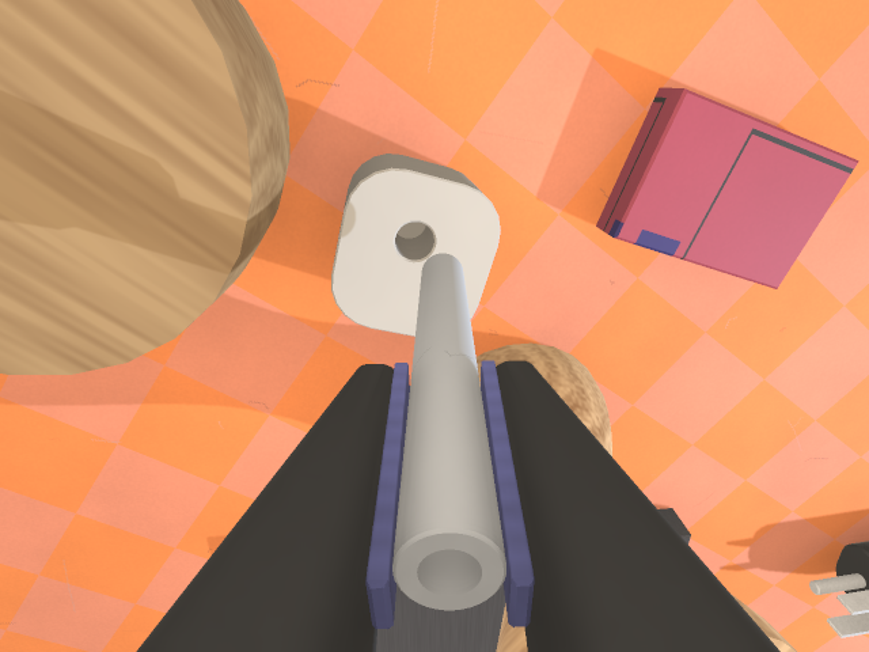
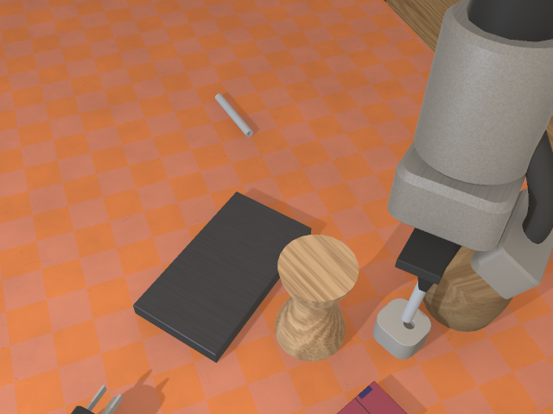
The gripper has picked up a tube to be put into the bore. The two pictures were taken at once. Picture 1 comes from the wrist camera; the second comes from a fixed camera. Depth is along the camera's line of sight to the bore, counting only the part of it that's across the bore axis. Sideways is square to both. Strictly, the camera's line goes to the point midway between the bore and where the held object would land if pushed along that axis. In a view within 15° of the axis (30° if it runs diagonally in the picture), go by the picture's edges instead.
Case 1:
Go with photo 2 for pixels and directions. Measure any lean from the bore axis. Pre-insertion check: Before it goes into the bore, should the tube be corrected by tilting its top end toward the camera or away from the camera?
Its top end should be tilted 7° toward the camera.

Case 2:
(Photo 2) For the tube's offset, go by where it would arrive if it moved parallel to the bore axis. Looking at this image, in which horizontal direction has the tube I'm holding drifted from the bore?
To the left.

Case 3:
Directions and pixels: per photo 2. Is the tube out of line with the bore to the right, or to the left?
left

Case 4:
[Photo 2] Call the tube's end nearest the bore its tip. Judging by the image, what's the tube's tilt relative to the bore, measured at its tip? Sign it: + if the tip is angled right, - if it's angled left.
-3°

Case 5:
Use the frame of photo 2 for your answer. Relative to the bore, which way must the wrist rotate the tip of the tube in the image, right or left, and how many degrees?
Right, 3 degrees

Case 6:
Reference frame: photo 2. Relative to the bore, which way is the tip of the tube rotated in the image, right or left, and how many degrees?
Left, 3 degrees

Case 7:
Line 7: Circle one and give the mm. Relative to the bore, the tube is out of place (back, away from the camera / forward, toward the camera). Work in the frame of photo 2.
Forward, toward the camera, 4 mm

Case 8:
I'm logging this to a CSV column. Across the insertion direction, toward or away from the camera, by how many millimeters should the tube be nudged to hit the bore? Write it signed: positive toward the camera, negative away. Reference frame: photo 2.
-4
